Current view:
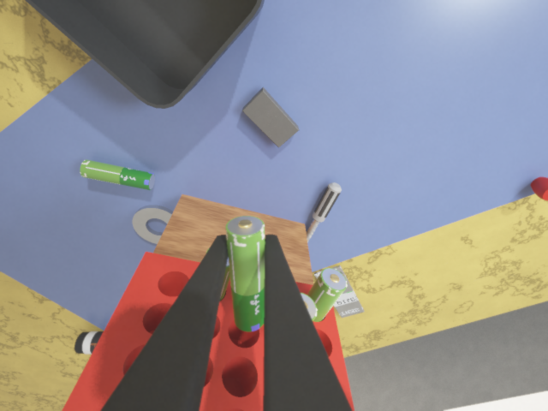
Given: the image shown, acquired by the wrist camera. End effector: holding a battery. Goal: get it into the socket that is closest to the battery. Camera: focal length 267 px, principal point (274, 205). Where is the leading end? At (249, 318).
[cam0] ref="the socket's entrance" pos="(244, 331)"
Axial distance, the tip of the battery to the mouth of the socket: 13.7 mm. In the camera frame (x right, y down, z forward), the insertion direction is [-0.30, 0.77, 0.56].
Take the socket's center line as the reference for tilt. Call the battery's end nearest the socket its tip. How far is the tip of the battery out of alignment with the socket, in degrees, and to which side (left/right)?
18 degrees, right

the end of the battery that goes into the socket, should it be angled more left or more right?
left

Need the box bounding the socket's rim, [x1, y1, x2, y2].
[228, 316, 259, 348]

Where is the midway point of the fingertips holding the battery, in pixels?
(247, 239)

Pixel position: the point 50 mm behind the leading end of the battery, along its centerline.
(246, 250)

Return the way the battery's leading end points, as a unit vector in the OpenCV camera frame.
[-0.01, 0.88, 0.48]

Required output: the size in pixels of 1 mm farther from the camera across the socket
1.6

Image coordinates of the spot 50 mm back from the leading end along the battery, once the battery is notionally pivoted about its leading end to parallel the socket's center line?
(275, 262)

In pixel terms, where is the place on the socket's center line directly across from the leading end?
(249, 319)

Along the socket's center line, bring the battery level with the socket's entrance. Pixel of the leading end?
(244, 330)
